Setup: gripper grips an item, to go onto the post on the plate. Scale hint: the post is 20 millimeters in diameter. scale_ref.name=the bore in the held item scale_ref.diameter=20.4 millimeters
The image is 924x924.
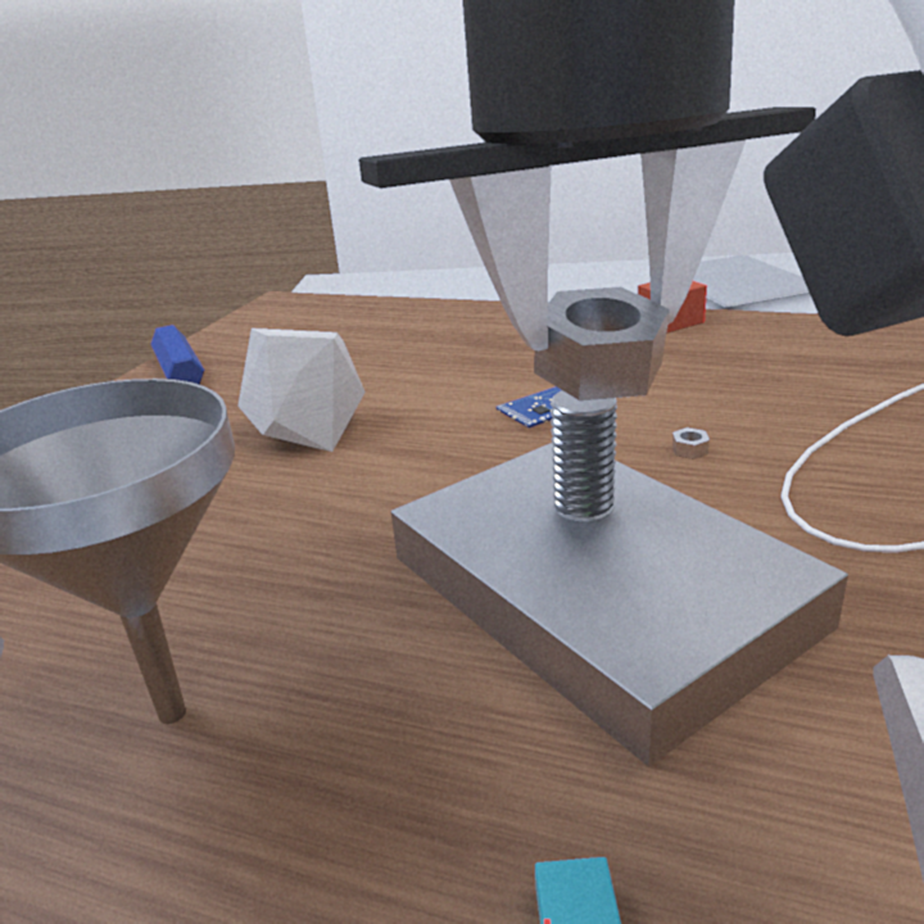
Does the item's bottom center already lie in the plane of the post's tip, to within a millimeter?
No
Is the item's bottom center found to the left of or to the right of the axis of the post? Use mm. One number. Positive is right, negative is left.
4.1
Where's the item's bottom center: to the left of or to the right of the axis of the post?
Right
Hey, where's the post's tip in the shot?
[583, 398]
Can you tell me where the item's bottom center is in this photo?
[598, 368]
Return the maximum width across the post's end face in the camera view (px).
61
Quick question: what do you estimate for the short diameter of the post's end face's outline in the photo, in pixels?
25
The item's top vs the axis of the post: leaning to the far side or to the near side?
Near side
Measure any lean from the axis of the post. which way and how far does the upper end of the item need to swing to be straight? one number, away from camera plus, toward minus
+8°
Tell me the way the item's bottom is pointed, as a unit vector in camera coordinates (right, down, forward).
[0.03, 0.80, 0.60]
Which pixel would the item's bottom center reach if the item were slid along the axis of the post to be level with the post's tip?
[597, 409]
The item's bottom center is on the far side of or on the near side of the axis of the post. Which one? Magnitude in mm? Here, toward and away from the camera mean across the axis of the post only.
7.8 mm to the near side
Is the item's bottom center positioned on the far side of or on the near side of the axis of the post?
Near side
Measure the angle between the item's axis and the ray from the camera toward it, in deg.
60
